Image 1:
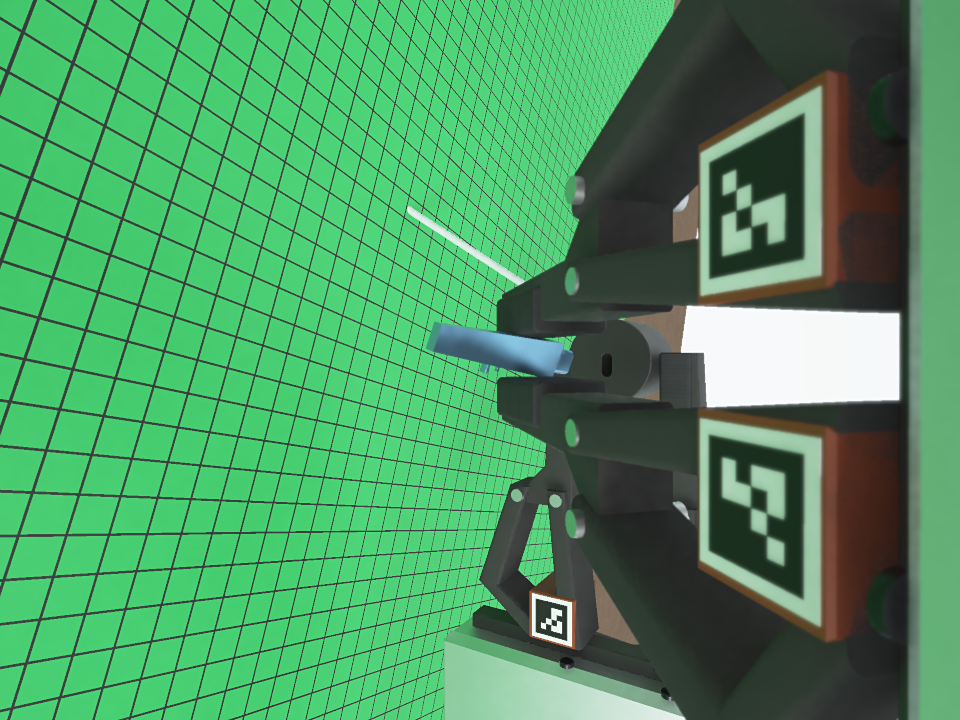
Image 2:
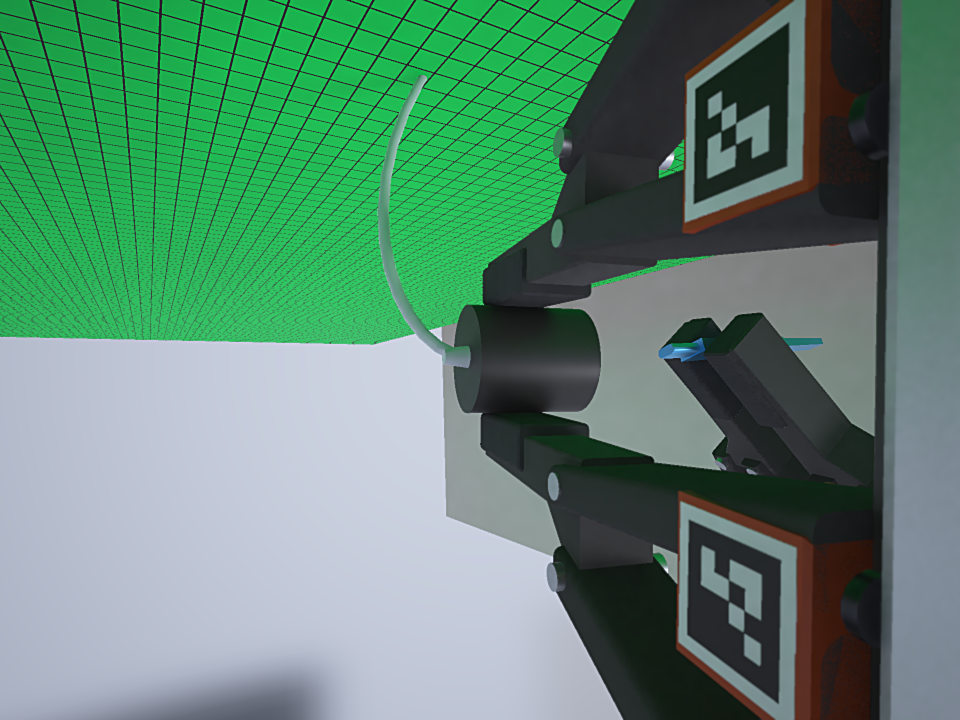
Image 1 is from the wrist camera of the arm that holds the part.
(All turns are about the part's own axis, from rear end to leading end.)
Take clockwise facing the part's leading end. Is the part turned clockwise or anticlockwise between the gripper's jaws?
Anticlockwise
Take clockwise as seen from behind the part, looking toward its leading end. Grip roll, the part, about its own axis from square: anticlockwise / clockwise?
Clockwise
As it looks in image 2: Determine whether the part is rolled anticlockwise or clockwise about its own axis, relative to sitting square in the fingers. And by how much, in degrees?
Anticlockwise, 19 degrees
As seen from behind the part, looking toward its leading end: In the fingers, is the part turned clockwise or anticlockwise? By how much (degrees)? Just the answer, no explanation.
Clockwise, 19 degrees
